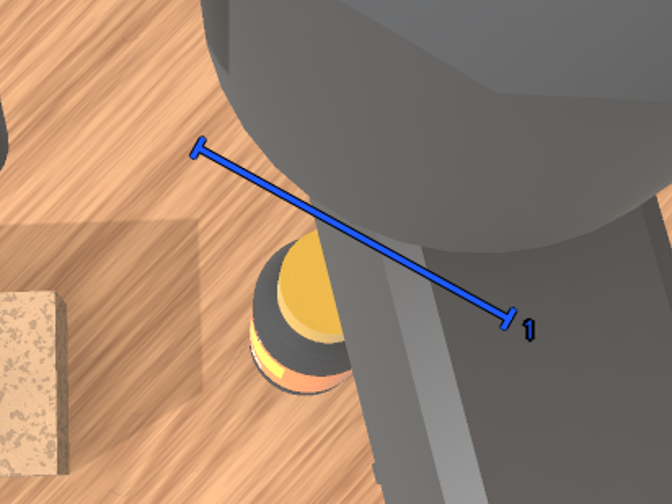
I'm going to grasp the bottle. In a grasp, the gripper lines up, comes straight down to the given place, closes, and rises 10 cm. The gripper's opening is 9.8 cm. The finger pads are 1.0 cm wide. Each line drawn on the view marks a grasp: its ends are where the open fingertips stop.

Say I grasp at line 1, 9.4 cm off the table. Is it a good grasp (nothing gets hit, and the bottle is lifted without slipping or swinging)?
No
